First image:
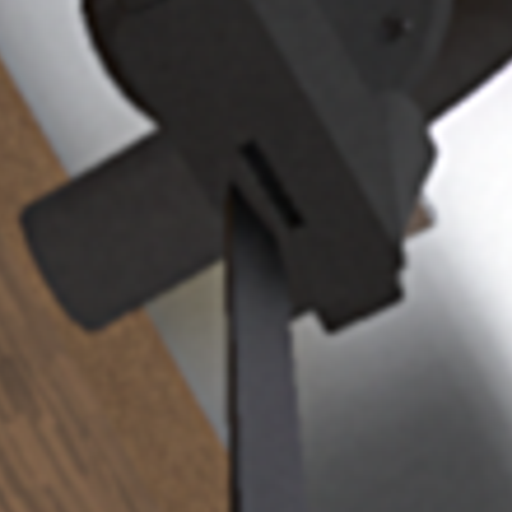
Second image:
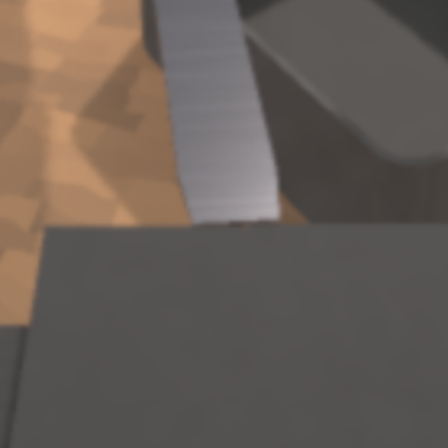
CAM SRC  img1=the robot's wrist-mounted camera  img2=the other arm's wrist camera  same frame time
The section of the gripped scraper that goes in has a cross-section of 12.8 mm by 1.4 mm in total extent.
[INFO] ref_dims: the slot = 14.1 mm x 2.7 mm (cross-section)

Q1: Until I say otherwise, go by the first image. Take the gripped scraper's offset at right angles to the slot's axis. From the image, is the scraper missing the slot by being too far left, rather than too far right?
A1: Yes
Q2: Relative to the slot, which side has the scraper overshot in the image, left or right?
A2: Left
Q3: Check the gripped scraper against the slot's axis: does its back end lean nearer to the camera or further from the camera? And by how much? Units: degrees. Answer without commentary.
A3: 6.0 degrees further
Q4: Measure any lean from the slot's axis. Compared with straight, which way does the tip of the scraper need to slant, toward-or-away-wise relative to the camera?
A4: Away from the camera
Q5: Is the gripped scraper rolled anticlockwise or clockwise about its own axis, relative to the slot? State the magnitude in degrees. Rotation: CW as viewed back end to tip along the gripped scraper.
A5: 2.7 degrees anticlockwise
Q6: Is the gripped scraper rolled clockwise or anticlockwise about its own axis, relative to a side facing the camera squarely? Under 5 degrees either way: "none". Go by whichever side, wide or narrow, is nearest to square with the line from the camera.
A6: Anticlockwise
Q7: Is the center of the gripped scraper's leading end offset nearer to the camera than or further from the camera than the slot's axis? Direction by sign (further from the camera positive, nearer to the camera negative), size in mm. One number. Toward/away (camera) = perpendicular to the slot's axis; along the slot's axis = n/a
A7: -1
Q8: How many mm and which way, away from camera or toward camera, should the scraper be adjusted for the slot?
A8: 1 mm away from the camera.
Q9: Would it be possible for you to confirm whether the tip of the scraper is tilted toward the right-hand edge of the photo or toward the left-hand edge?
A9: It is tilted toward the left-hand edge.
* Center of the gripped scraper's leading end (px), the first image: [253, 211]
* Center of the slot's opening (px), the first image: [271, 187]
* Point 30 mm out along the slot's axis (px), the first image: [268, 289]
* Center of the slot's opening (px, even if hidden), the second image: [217, 290]
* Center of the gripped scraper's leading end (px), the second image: [235, 223]
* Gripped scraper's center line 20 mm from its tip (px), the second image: [215, 114]
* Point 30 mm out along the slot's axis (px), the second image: [215, 111]
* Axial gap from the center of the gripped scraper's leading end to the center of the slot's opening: 11 mm
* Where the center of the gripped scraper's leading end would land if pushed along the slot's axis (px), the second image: [238, 296]
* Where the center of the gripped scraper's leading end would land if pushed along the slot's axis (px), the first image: [255, 177]
